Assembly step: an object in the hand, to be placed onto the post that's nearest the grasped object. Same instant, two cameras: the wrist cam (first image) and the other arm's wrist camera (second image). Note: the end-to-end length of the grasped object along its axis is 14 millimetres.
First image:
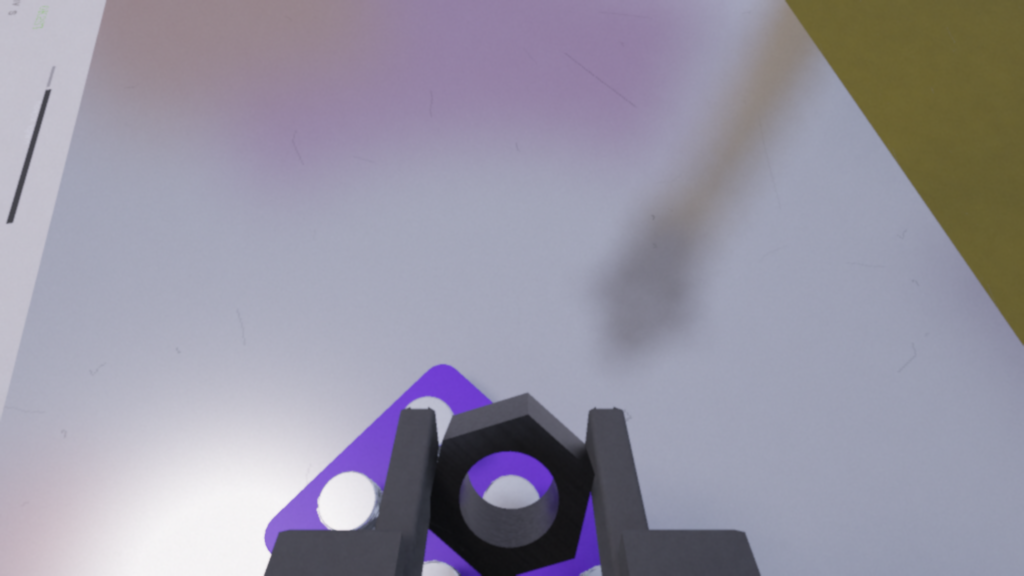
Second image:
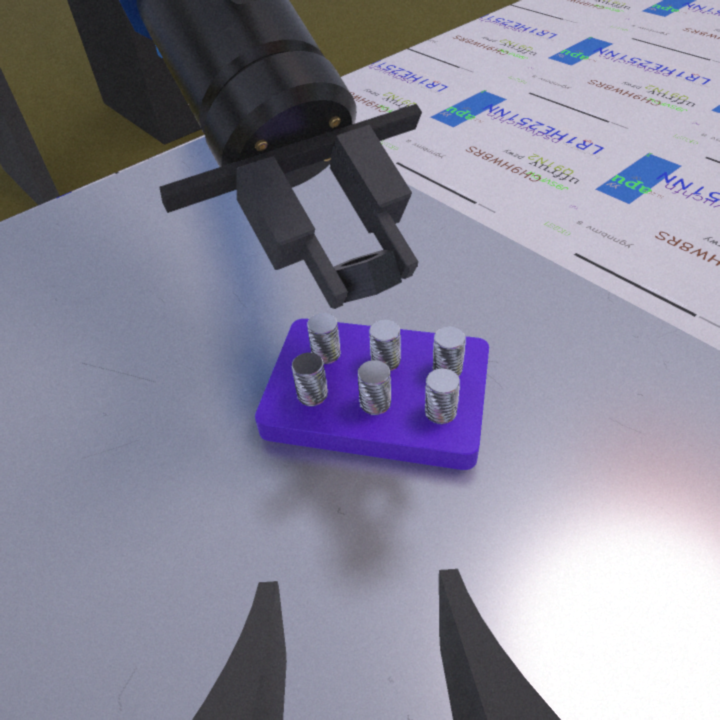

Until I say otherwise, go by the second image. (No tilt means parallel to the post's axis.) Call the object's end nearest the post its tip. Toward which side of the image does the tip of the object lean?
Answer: Right

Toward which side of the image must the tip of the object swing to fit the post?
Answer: Left

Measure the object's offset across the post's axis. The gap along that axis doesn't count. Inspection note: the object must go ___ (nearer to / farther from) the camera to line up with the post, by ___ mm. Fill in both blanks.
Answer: Nearer to, 1 mm

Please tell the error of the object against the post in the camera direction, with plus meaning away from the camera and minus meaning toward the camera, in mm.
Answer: +1 mm

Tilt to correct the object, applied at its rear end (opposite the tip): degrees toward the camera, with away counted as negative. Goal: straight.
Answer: 32°
